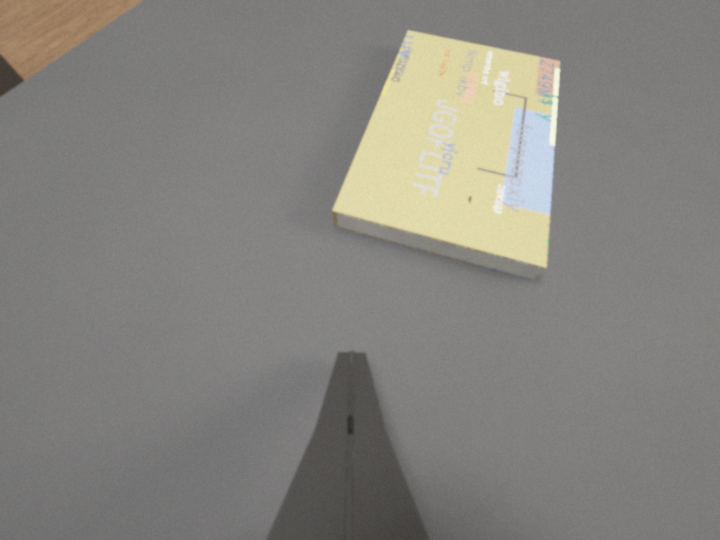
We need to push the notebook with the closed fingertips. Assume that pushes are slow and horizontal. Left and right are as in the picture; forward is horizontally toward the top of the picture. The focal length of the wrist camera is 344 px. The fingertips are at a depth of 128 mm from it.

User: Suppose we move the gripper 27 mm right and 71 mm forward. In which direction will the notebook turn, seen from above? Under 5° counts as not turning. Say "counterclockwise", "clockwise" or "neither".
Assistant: neither
